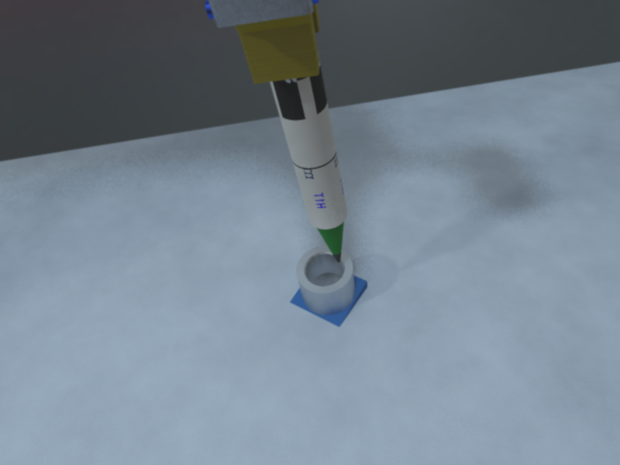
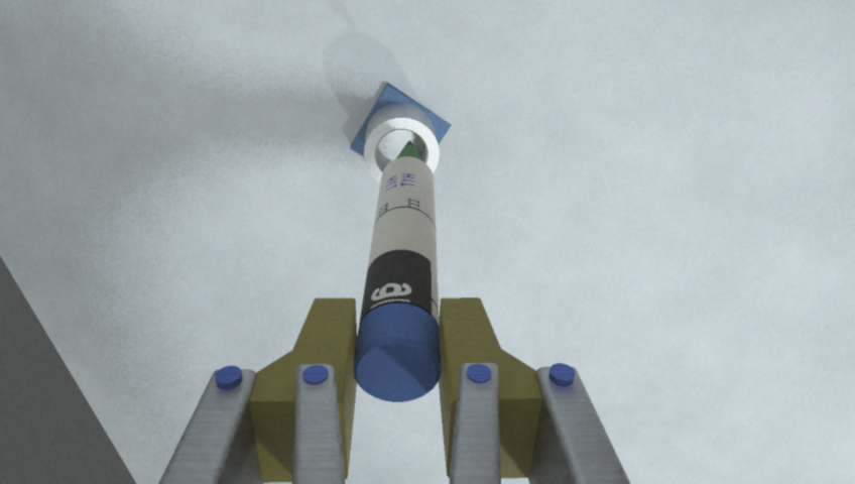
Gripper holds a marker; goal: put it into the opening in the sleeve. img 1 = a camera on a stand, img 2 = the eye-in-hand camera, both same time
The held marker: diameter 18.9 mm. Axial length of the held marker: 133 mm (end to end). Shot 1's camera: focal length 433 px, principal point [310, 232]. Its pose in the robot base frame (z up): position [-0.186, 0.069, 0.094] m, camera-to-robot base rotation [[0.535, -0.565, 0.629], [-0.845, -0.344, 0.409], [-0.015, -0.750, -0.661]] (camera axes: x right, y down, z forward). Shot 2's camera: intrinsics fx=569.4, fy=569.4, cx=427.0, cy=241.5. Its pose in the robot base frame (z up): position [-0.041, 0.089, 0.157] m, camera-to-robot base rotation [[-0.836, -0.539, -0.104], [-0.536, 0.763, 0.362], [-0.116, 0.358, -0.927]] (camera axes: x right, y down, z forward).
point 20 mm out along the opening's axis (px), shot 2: [402, 171]
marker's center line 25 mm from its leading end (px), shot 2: [408, 167]
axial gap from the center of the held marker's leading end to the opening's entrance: 11.0 mm

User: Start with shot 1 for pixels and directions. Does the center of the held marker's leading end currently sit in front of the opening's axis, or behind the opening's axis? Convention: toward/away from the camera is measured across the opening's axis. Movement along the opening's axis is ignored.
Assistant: in front

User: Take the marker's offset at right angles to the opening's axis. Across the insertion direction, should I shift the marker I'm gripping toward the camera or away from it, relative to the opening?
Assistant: I should shift it away from the camera.
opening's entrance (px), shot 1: [324, 268]

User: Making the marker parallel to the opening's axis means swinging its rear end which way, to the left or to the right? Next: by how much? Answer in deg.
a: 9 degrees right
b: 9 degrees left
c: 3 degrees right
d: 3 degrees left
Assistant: c

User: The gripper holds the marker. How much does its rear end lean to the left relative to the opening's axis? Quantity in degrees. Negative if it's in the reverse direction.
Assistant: +3
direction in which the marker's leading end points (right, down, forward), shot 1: [0.19, 0.65, 0.73]
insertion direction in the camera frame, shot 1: [0.13, 0.62, 0.78]

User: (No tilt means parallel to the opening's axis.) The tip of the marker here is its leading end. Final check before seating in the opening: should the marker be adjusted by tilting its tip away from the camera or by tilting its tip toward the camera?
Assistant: It should be adjusted by tilting its tip 4° away from the camera.

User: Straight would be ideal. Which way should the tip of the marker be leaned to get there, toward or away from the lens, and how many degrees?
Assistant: Away from the lens, 4°
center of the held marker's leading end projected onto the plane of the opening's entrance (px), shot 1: [340, 272]
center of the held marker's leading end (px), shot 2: [409, 142]
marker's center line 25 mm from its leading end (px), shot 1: [331, 231]
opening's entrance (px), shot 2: [401, 154]
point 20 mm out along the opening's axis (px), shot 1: [320, 248]
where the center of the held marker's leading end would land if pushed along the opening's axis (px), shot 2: [408, 134]
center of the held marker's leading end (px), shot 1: [338, 261]
